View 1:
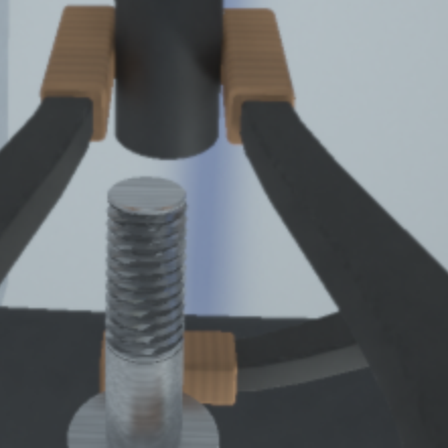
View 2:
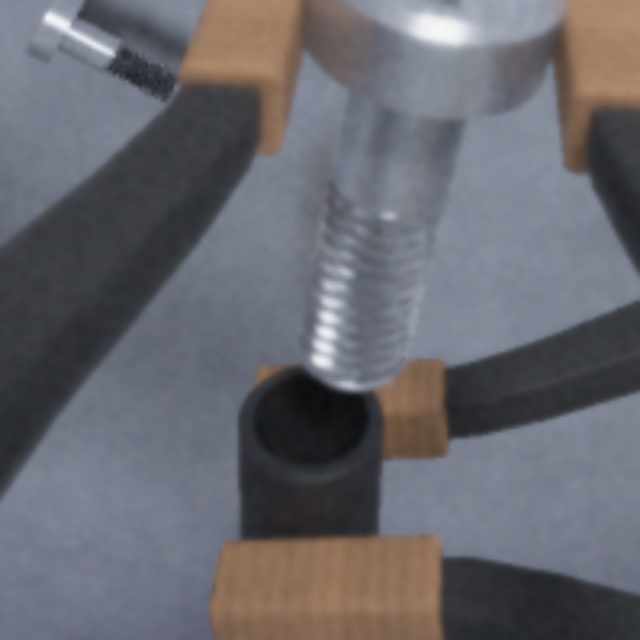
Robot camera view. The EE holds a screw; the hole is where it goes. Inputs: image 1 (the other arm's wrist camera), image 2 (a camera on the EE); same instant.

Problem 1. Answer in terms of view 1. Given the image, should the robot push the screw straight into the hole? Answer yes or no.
No. Swing the screw's back end 9° farther from the camera, pivoting on its tip. Shift the screw 3 mm right and 4 mm farther from the camera. Then slide it straight in.
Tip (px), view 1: x=147, y=191
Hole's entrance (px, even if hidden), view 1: x=166, y=134
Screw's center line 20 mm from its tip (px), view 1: x=145, y=320
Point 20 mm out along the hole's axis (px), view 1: x=164, y=250
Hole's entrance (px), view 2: x=311, y=417
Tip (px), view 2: x=350, y=348
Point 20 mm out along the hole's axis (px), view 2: x=313, y=270
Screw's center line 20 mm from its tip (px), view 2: x=386, y=199
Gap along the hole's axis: 7 mm
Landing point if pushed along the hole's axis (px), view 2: x=349, y=399
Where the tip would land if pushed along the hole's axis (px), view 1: x=147, y=146
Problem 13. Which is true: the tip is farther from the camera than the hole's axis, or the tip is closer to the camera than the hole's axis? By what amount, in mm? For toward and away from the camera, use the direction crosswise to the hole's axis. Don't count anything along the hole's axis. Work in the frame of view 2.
2 mm farther
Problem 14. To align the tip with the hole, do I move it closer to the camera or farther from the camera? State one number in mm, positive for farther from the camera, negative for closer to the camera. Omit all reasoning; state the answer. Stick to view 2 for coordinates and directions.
-2
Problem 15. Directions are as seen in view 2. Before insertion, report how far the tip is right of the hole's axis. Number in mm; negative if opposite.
4
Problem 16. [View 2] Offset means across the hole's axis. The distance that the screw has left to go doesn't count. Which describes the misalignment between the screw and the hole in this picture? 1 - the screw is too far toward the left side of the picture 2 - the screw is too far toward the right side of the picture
2
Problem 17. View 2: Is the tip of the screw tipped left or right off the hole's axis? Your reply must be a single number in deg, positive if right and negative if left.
-9
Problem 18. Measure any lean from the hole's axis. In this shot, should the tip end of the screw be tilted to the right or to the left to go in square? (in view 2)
It should be tilted to the right.
